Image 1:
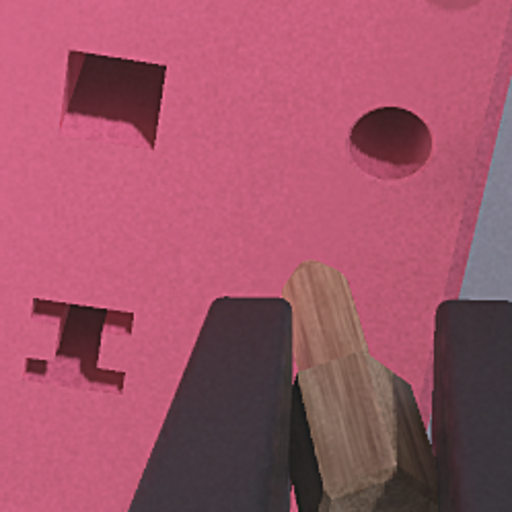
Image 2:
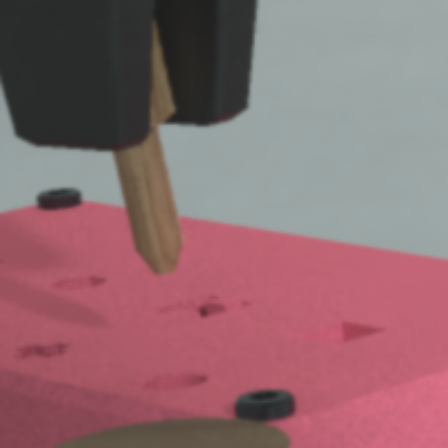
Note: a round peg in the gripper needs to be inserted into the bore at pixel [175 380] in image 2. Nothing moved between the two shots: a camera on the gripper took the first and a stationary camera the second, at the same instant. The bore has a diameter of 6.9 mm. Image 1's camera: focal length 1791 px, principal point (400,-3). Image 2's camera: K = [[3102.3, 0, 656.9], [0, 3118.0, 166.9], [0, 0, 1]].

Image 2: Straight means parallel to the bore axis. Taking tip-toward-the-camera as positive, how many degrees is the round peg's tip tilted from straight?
-8 degrees
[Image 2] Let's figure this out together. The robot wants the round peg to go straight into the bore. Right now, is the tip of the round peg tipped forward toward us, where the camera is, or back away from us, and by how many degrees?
Back away from us, 8 degrees.
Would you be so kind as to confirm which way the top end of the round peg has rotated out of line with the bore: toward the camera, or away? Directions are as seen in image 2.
Toward
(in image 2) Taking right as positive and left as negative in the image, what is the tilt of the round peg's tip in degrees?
7°
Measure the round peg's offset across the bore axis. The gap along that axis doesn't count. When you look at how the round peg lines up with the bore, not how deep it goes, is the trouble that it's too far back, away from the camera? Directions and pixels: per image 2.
Yes
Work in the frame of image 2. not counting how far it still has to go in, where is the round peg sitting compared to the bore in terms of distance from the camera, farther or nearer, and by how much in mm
farther, 8.7 mm
